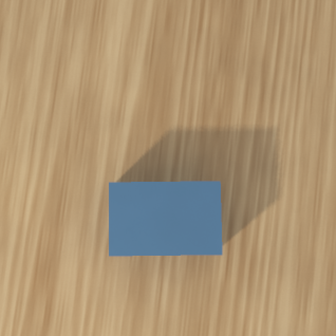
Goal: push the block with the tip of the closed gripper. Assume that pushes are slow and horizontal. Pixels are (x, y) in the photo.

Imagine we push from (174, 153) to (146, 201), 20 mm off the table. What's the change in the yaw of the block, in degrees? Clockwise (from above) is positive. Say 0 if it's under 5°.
-17

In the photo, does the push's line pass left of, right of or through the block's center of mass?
Left of it

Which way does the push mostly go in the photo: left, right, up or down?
down
